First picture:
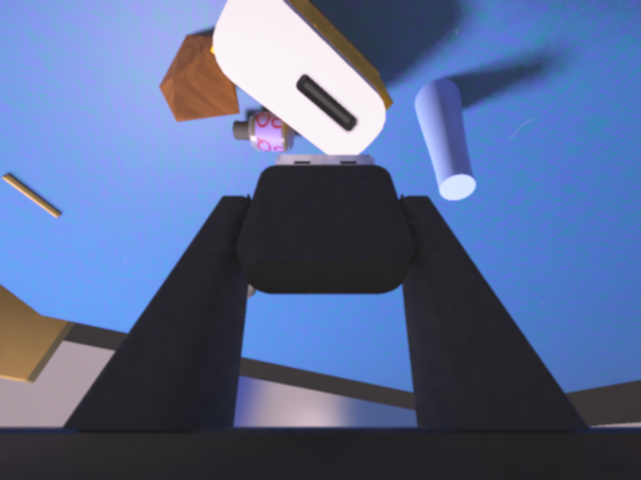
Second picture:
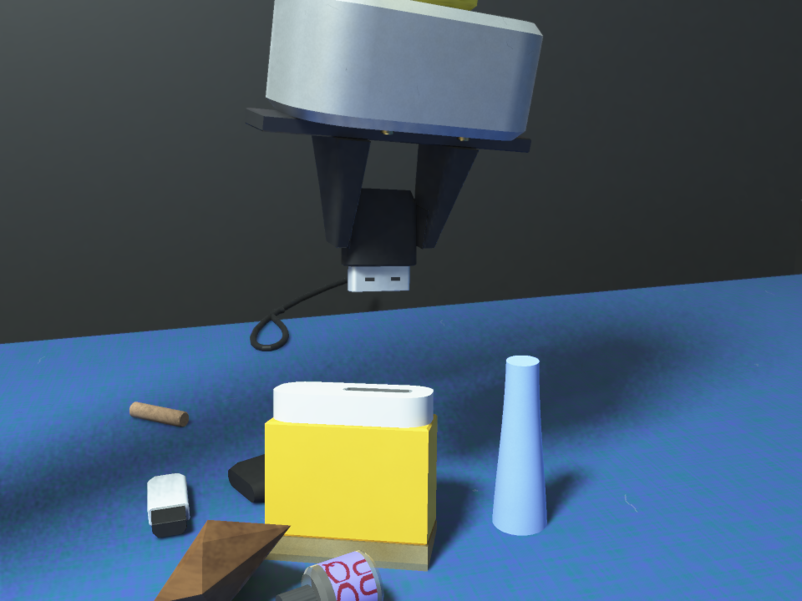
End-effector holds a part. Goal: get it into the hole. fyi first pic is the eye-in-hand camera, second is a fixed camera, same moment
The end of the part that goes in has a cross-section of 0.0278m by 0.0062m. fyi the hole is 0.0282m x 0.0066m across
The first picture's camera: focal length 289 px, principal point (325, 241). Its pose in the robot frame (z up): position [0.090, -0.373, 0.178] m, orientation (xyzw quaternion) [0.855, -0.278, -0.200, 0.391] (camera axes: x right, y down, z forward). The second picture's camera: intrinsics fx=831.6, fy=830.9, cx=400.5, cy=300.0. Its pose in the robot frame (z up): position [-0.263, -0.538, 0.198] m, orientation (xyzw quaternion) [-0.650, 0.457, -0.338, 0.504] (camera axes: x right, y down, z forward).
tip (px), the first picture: (325, 164)
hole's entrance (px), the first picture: (327, 104)
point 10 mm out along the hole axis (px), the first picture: (328, 113)
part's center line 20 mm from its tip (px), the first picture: (325, 204)
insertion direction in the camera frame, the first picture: [0.00, -0.68, 0.73]
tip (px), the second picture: (379, 290)
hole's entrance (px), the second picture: (377, 390)
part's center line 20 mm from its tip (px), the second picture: (379, 243)
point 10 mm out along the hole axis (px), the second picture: (377, 367)
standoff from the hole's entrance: 0.0430 m
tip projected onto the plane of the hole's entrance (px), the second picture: (378, 391)
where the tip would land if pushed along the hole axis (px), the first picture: (325, 111)
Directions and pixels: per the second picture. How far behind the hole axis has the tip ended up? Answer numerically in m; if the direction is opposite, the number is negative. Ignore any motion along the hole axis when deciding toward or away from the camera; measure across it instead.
-0.0029
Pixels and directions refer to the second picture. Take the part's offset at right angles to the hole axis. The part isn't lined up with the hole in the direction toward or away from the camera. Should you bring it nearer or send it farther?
Farther
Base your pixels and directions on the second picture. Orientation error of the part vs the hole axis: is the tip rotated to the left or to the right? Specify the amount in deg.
0°
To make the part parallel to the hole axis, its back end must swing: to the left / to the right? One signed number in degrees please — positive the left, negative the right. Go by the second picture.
0
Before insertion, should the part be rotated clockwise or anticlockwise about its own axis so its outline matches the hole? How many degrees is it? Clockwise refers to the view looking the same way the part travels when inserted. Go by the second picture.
clockwise, 39°
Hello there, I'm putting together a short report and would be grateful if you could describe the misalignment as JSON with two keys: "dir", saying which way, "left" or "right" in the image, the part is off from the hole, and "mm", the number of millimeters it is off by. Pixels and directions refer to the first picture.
{"dir": "left", "mm": 1.2}
